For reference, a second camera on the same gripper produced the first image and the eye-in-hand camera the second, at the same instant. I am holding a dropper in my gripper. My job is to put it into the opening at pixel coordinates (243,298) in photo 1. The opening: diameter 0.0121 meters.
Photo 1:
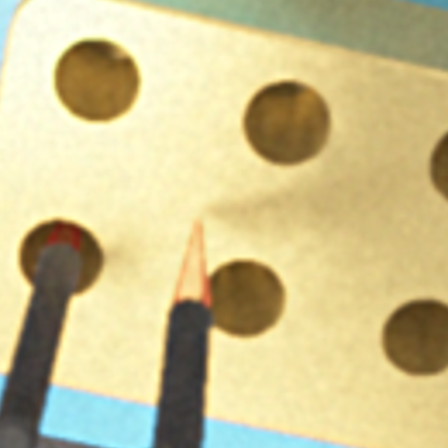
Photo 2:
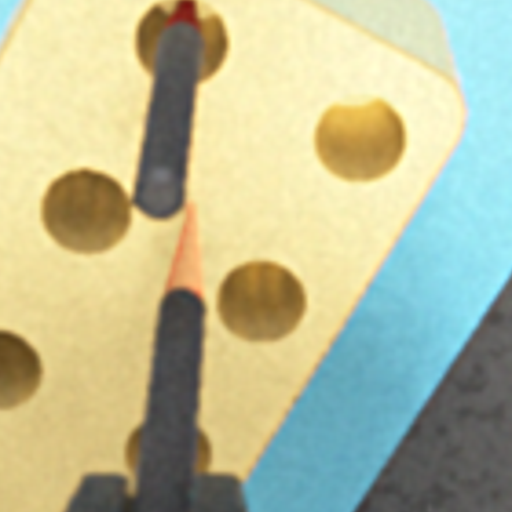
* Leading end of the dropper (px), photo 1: (198, 220)
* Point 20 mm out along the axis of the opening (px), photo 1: (242, 356)
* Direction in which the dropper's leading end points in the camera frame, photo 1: [0.00, -0.42, 0.91]
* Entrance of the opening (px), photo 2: (86, 211)
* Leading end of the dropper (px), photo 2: (193, 204)
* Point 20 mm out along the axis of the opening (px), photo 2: (73, 268)
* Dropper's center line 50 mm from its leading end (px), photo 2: (176, 364)
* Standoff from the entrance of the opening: 3.5 mm
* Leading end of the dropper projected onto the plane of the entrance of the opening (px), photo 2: (194, 195)
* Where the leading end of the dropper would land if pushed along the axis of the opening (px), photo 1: (199, 211)

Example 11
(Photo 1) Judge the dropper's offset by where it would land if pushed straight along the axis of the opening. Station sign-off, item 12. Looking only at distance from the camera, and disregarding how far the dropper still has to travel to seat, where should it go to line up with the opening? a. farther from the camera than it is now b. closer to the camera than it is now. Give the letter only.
a
